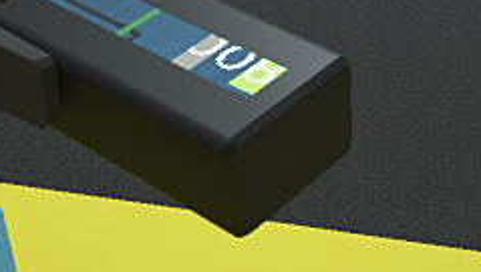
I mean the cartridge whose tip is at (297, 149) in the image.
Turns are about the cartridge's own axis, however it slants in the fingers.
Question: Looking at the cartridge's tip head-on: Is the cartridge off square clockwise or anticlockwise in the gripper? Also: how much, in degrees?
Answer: Anticlockwise, 10.6 deg
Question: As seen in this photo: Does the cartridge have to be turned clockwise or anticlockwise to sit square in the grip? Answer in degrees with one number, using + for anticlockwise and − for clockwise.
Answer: -10.6
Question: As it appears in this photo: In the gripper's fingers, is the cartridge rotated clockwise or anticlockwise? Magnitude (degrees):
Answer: Anticlockwise, 10.6 deg
